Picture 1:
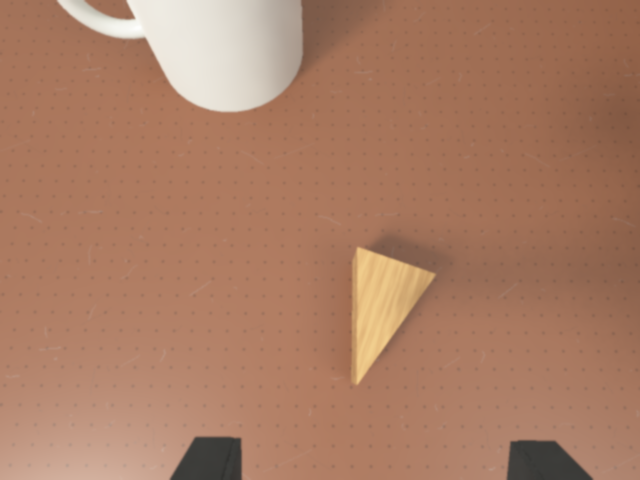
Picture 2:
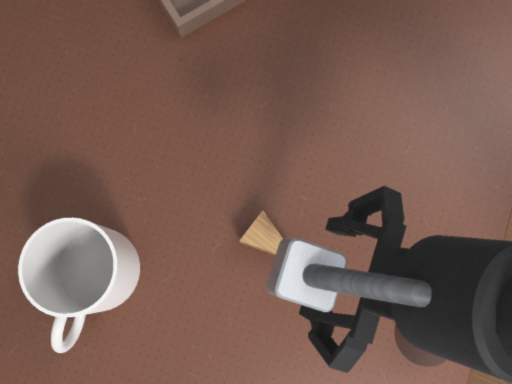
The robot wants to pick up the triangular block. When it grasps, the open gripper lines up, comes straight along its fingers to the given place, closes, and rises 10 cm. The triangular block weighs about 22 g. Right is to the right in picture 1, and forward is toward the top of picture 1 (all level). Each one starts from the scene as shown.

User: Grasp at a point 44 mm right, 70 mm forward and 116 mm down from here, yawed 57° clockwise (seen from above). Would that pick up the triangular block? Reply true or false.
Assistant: false

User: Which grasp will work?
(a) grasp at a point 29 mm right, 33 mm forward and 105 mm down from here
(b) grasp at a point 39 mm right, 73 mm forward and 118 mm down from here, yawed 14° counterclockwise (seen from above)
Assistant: (a)

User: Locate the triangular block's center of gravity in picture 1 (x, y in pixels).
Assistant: (379, 304)

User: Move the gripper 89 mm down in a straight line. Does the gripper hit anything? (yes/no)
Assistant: no

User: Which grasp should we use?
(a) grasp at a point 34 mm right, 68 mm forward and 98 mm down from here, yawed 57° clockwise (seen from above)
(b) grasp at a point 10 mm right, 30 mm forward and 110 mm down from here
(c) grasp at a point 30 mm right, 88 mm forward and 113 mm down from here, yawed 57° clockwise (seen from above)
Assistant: (b)

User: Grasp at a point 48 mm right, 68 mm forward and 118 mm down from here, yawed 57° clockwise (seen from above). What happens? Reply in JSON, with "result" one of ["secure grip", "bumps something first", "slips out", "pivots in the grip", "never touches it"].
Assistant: {"result": "slips out"}
